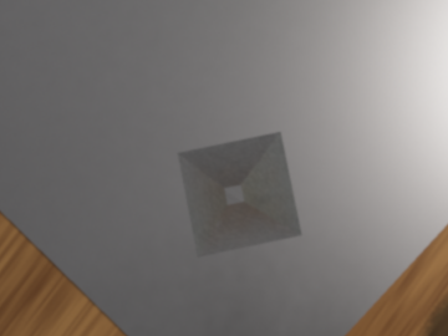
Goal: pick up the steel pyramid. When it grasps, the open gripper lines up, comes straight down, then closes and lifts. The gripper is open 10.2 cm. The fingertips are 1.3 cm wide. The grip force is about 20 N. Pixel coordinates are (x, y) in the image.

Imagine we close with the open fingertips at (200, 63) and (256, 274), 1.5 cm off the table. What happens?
It slips out of the fingers as they lift.
